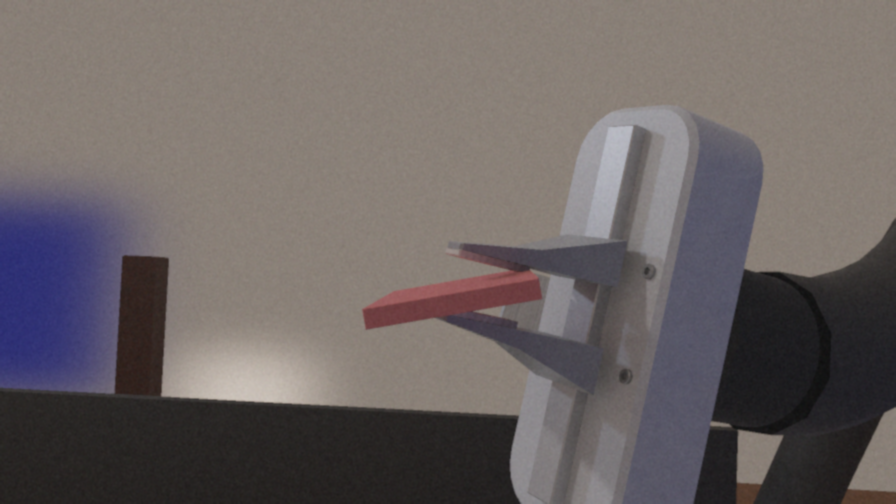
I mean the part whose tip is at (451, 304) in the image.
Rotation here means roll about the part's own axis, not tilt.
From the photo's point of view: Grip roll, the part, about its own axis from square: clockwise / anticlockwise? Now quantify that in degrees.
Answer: 23° anticlockwise
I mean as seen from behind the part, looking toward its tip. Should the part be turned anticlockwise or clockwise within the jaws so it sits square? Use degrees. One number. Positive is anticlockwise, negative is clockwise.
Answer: +23
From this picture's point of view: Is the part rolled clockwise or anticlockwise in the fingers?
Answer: Anticlockwise
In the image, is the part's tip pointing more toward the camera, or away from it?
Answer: Toward
